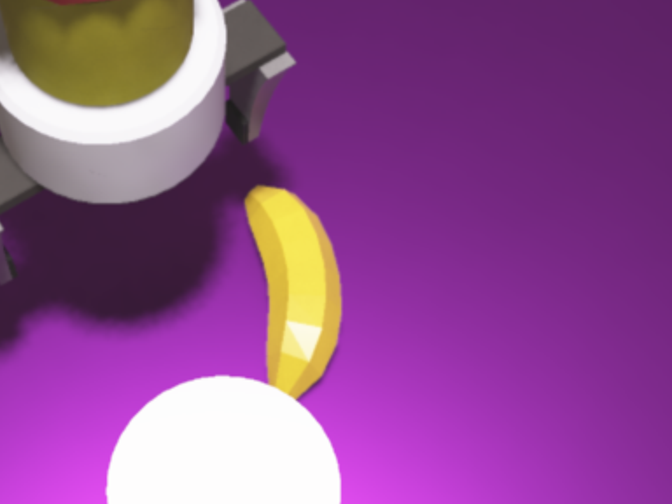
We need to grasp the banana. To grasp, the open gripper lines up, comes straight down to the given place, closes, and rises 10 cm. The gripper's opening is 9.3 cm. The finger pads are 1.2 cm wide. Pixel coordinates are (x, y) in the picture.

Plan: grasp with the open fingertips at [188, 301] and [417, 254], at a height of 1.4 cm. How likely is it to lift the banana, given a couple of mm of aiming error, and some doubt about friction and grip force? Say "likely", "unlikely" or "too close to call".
too close to call
